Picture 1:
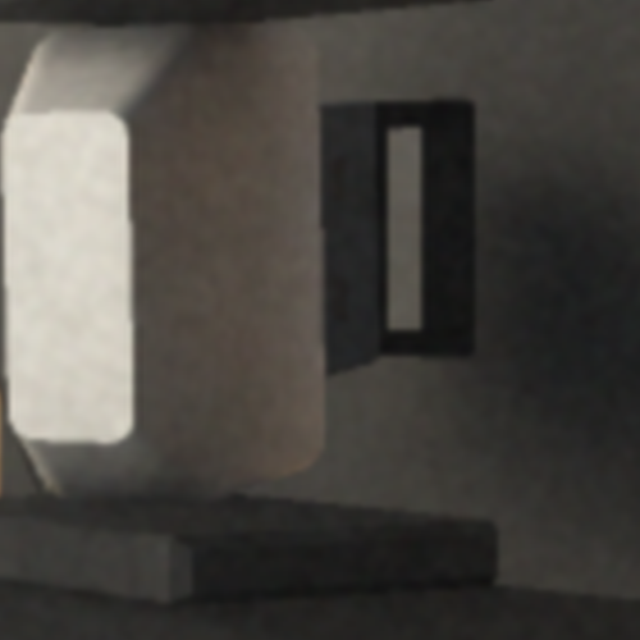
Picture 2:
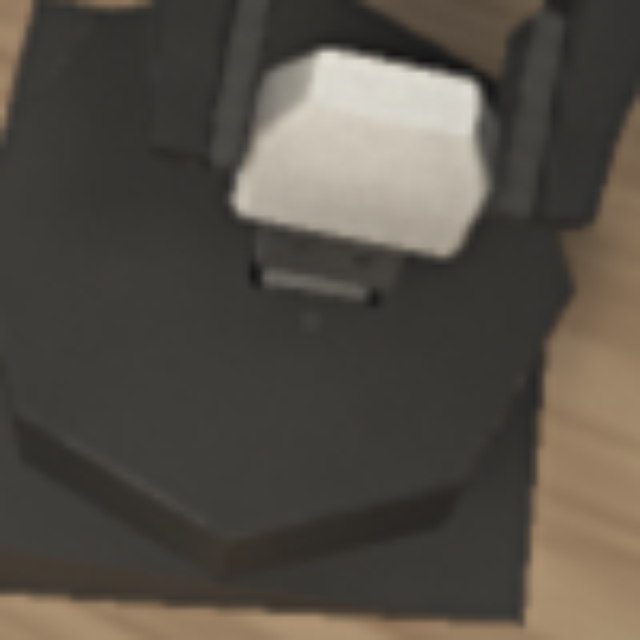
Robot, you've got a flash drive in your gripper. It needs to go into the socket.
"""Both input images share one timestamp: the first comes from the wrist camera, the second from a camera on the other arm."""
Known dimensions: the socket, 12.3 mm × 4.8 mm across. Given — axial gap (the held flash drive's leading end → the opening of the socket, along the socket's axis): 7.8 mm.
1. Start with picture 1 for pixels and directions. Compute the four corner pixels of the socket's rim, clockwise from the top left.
(366, 101), (475, 97), (475, 358), (366, 356)

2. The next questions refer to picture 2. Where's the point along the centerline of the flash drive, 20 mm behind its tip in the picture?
(367, 157)

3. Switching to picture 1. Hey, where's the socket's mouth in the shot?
(420, 228)

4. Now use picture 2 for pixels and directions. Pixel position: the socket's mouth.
(317, 272)

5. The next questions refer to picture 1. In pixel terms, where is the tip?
(325, 231)

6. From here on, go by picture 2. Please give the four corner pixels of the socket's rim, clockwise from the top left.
(255, 237), (386, 259), (380, 307), (247, 284)

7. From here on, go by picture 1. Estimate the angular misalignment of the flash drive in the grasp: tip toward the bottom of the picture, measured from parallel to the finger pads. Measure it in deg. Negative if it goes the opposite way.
-3.5

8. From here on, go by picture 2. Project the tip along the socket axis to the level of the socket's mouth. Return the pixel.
(316, 291)

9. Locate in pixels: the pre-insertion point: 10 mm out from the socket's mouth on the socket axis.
(328, 226)

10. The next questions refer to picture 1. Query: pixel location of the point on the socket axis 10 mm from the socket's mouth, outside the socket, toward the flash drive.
(355, 227)

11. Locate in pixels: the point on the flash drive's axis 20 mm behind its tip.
(170, 259)

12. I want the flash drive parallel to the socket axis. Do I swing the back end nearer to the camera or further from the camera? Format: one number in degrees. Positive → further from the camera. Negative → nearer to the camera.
0.0

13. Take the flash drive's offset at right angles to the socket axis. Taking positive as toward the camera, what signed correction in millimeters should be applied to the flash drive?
+2 mm

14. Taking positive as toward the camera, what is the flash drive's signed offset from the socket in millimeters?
-2 mm

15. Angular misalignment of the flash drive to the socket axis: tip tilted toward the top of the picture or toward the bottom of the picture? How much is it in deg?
3.5 deg up

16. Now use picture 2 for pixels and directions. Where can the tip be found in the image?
(325, 256)

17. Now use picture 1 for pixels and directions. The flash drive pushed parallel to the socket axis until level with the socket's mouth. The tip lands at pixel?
(377, 233)
